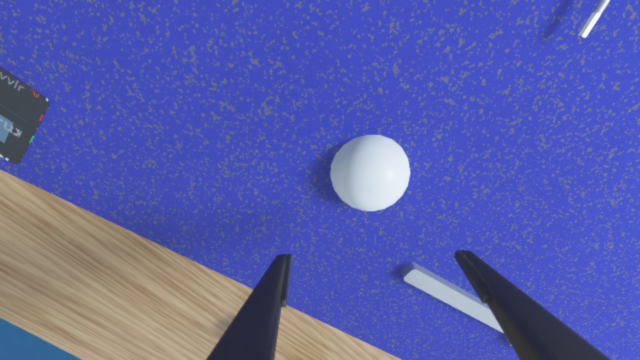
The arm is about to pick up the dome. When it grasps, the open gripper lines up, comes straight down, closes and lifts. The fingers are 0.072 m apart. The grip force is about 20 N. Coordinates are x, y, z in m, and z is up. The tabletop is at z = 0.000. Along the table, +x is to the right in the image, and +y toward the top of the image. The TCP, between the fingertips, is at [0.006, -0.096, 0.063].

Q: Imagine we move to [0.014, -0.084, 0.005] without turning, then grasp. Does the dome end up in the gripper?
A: Yes.

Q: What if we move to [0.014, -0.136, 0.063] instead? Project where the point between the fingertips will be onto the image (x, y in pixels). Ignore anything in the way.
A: [381, 315]

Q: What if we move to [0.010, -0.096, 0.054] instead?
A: [376, 242]

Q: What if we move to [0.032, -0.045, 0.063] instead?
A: [454, 147]

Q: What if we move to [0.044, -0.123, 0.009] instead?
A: [412, 229]

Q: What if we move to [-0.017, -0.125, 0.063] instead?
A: [319, 301]

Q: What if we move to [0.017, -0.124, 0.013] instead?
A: [373, 236]

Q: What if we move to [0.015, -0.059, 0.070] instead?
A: [408, 189]

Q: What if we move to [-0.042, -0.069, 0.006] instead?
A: [277, 151]
